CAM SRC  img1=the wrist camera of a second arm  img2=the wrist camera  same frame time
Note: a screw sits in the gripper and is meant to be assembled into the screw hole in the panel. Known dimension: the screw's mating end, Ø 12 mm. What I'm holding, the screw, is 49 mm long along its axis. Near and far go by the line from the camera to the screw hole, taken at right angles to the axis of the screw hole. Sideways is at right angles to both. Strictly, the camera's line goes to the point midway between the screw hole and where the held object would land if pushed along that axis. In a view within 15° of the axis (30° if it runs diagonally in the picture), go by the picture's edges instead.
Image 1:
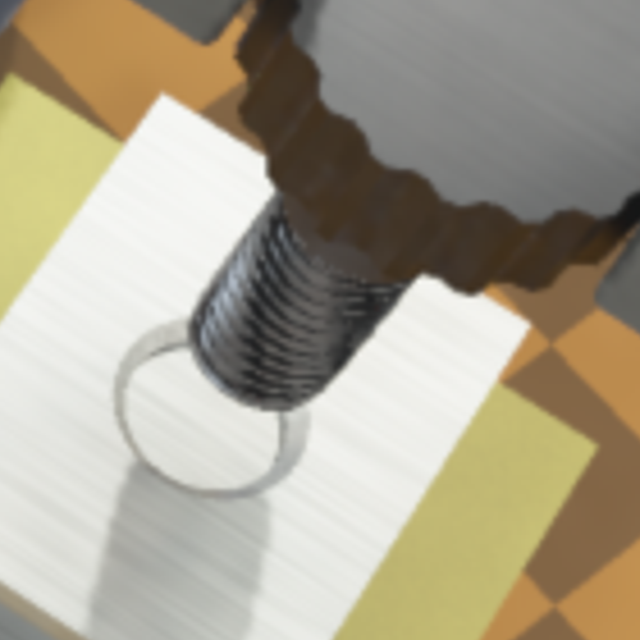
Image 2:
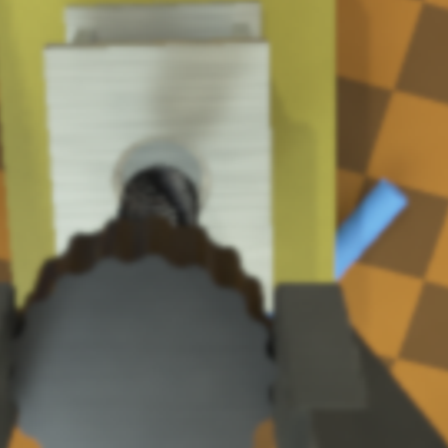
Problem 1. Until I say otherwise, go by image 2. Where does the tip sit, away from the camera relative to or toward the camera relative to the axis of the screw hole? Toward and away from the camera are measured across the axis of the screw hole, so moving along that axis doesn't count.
Toward
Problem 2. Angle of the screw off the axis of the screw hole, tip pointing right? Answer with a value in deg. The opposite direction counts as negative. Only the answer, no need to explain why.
0
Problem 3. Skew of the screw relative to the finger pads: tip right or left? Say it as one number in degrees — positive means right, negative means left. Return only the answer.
0
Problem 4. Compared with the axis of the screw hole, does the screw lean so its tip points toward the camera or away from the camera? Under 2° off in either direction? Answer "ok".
ok
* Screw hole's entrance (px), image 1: [211, 407]
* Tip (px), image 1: [261, 343]
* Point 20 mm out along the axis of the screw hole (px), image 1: [296, 296]
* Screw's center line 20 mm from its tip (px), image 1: [353, 224]
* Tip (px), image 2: [159, 200]
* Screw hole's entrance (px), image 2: [161, 182]
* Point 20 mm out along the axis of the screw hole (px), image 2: [156, 236]
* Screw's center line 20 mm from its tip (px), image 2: [153, 260]
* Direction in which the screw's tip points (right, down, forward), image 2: [0.00, -0.24, 0.97]
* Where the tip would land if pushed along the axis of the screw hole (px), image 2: [162, 175]
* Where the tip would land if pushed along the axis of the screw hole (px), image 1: [220, 397]
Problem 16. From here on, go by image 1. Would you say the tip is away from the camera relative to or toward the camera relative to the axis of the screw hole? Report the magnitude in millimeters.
1.2 mm away
